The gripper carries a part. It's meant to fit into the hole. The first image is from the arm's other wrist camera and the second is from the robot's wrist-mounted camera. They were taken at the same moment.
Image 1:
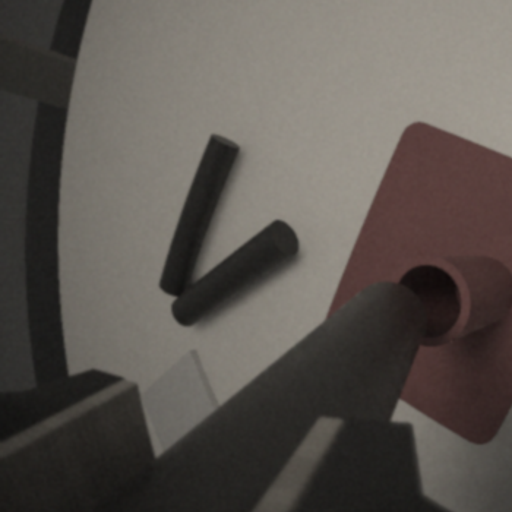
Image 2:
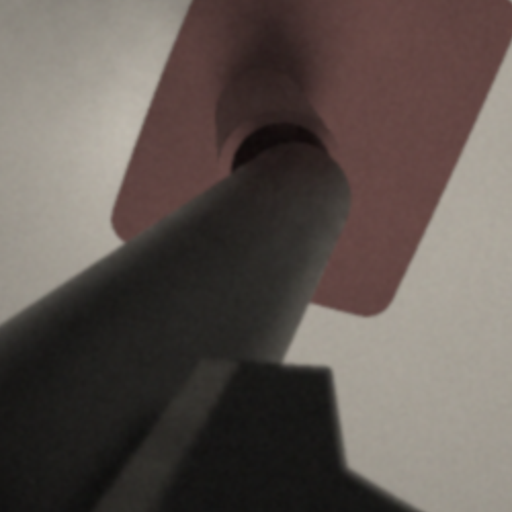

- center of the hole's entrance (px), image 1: [426, 301]
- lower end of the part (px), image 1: [388, 319]
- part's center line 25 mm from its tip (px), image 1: [366, 349]
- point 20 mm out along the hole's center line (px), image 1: [396, 307]
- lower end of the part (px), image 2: [296, 196]
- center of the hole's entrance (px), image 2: [281, 172]
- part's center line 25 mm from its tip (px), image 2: [265, 233]
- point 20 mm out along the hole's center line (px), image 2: [293, 203]
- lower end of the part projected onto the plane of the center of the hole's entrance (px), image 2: [282, 159]
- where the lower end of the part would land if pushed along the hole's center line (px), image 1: [426, 310]
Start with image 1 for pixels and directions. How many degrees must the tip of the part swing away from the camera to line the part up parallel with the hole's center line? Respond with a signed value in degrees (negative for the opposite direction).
-17
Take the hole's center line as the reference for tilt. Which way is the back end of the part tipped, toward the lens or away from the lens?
Toward the lens
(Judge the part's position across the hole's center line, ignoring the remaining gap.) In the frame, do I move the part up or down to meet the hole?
up
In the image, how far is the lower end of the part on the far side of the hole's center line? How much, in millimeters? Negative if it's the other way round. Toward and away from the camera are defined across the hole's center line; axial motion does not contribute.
1.0
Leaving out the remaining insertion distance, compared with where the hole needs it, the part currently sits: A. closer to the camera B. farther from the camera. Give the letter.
B
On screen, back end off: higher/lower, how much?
Lower, 12°
